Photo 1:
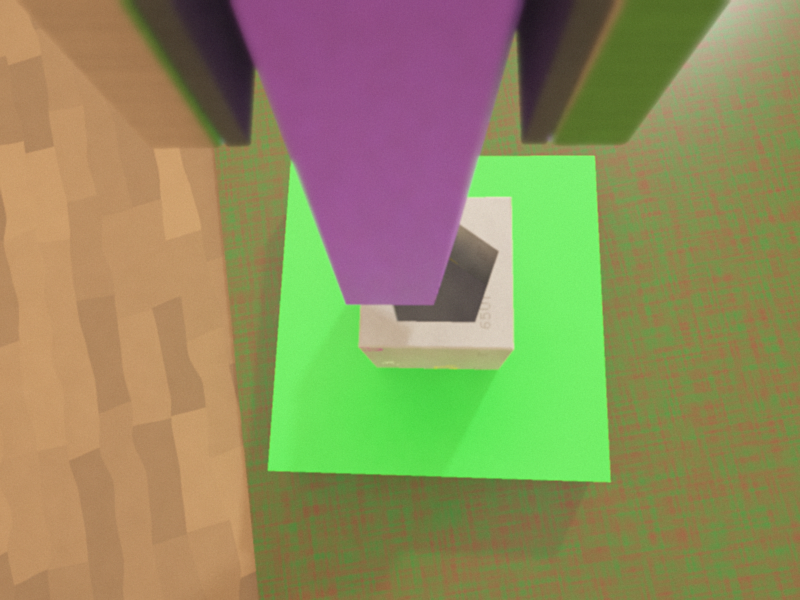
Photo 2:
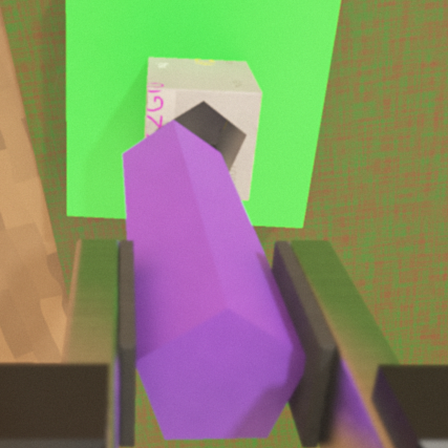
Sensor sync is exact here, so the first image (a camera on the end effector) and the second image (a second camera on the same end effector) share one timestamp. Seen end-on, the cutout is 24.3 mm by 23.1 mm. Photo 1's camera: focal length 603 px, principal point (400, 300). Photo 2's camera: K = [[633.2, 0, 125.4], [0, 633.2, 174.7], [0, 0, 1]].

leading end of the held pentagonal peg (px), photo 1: (389, 247)
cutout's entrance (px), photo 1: (436, 270)
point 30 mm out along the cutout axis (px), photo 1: (434, 214)
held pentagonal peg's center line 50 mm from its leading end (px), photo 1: (383, 76)
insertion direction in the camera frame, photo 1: [0.07, 0.23, 0.97]
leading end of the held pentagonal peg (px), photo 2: (171, 168)
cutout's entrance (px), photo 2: (199, 146)
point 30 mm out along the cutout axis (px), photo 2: (207, 195)
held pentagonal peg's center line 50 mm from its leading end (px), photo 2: (197, 283)
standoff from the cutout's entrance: 15 mm
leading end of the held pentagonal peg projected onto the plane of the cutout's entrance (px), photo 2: (170, 145)
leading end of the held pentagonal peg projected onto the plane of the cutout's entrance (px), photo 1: (396, 270)
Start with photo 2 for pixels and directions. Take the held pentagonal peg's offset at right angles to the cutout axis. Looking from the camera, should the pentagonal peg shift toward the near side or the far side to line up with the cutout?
Far side
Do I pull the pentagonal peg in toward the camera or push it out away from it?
Push it out away from the camera, 1 mm.
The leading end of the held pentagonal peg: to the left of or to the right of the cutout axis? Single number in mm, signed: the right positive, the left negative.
-8
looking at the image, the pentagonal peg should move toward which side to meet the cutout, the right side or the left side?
the right side
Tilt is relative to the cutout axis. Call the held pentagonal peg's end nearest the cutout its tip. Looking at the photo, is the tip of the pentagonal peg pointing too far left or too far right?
It's pointing too far left.
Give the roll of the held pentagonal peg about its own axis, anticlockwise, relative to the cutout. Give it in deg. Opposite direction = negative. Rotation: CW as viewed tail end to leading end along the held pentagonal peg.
+1
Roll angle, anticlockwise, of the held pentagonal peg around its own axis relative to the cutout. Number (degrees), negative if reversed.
+1
